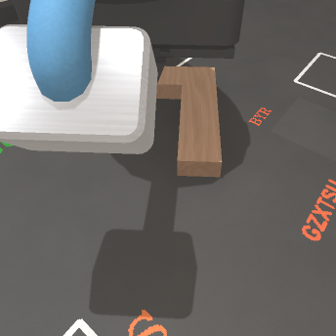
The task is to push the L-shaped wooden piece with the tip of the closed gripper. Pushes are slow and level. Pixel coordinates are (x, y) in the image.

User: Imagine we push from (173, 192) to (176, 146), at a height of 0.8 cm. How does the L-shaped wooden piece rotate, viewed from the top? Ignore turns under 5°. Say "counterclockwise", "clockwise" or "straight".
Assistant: straight
